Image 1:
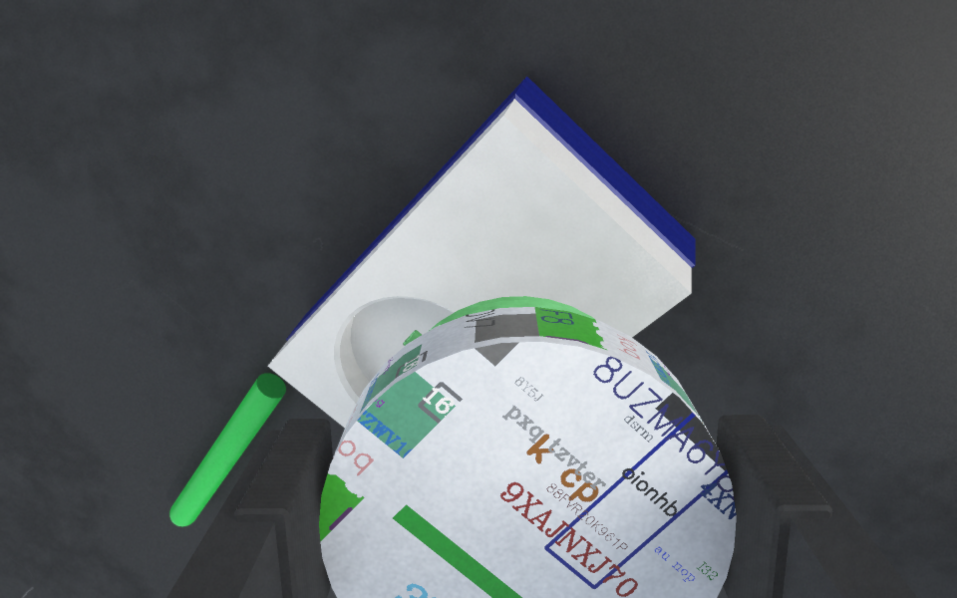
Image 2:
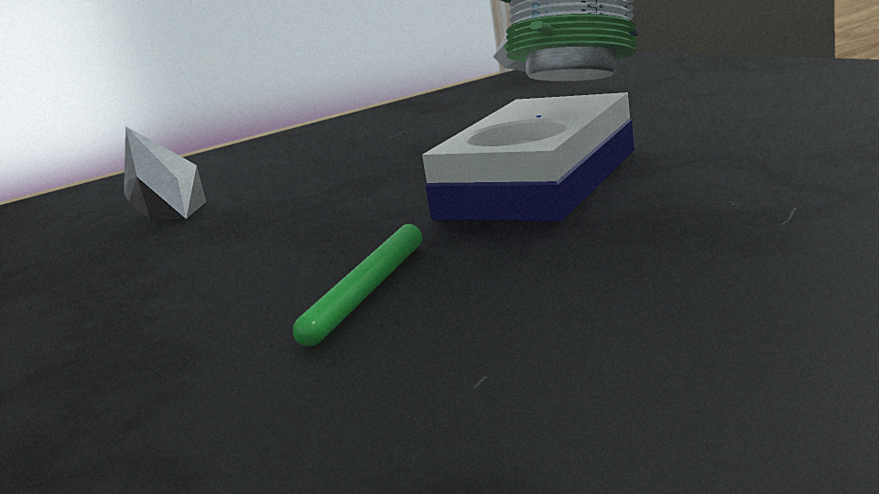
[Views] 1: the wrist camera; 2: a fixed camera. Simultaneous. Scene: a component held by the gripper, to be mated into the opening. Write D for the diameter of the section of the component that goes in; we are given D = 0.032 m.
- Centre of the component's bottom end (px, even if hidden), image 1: [516, 401]
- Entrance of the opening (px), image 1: [415, 371]
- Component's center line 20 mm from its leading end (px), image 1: [520, 451]
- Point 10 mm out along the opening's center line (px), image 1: [400, 399]
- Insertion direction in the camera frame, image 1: [0.23, -0.50, 0.84]
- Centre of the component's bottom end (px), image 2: [570, 75]
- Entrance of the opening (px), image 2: [516, 131]
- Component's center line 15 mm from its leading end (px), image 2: [570, 32]
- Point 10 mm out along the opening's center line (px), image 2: [512, 103]
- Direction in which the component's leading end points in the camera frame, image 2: [0.01, 1.00, 0.05]
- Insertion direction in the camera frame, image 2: [0.16, 0.93, 0.33]
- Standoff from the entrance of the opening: 14 mm
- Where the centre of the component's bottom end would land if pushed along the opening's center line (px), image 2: [575, 114]
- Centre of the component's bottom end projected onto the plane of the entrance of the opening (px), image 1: [530, 358]

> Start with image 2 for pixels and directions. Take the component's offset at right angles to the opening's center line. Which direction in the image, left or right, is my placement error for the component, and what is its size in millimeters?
Right, 21 mm

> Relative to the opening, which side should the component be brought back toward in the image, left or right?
Left

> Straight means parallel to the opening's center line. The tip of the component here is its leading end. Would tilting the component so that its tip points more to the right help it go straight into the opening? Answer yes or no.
yes

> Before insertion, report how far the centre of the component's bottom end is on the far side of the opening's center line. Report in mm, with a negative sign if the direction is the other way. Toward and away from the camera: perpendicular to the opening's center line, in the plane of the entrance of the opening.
15

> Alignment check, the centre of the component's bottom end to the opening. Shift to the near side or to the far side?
Near side

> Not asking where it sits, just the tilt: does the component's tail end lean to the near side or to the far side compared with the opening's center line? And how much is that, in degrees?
17.3 degrees to the far side

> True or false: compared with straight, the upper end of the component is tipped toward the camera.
False
